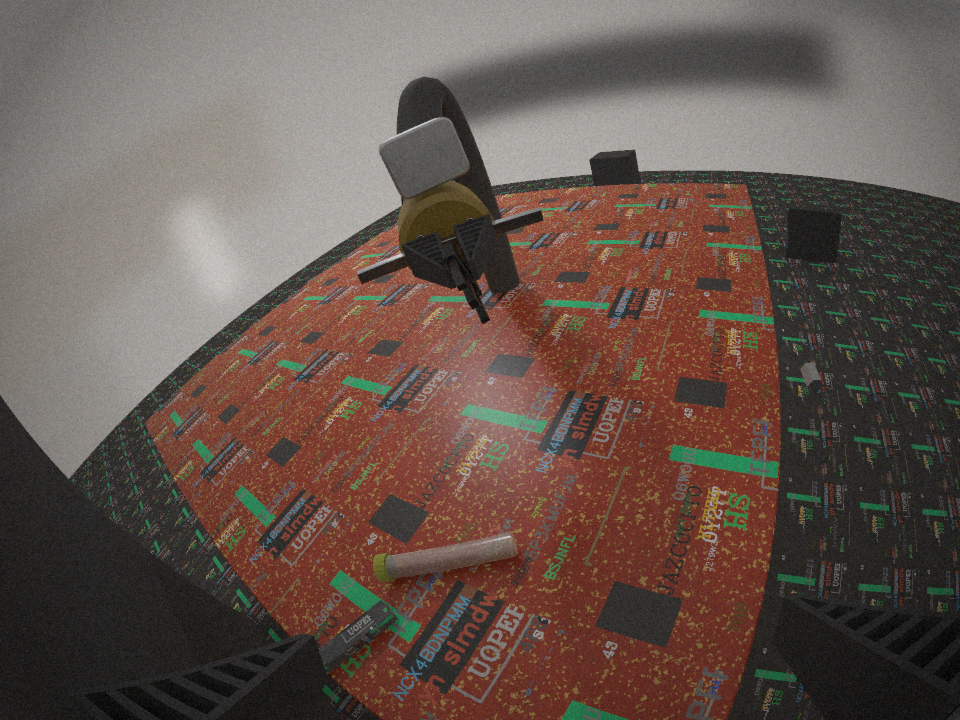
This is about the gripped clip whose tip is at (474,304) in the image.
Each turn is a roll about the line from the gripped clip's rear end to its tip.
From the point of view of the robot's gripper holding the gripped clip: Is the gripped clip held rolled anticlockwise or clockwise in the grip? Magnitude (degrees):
Clockwise, 14°
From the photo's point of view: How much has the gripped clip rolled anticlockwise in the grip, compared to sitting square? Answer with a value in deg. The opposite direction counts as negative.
+14
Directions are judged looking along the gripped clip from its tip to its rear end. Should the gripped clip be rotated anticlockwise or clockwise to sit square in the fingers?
Clockwise
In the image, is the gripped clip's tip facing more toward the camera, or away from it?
Toward
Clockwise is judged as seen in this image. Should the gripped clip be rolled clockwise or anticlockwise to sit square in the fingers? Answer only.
Clockwise
